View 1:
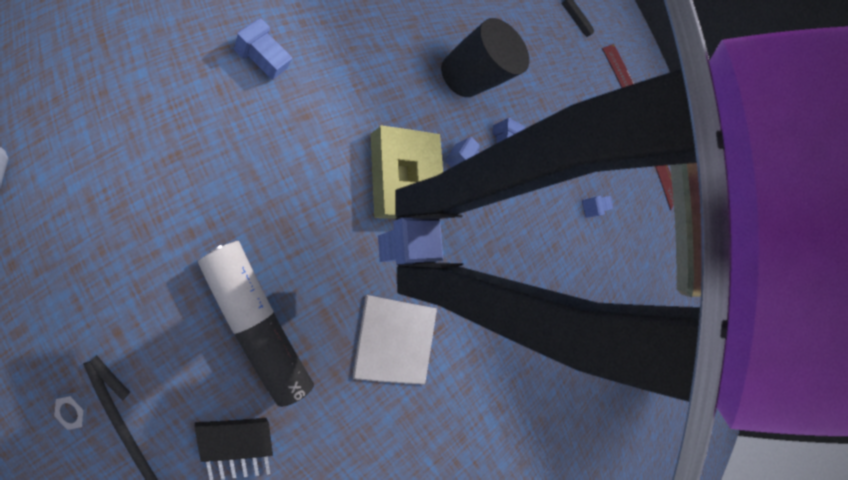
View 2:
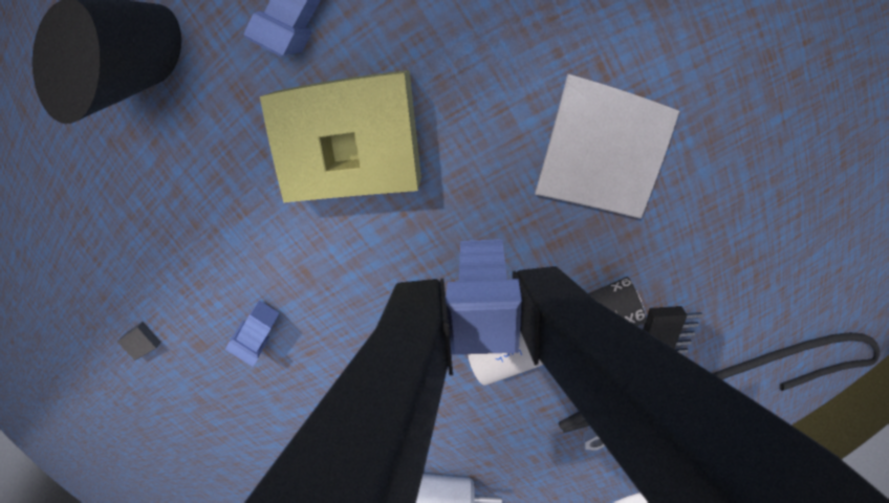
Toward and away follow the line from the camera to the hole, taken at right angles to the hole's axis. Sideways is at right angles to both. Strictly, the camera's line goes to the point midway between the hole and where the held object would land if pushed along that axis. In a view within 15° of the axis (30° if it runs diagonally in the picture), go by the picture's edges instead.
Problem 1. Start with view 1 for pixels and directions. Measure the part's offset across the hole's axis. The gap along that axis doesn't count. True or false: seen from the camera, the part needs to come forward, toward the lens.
False
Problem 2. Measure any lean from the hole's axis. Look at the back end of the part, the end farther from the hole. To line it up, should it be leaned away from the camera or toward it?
Away
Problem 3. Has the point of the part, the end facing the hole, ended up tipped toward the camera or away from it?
Away from it
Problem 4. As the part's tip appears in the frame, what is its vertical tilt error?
Tip tilted down
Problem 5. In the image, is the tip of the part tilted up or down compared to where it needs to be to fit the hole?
down
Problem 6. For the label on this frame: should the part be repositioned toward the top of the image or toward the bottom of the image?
Top
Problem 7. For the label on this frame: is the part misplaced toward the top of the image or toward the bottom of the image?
Bottom
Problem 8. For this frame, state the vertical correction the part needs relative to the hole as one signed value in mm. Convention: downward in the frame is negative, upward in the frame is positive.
+28 mm
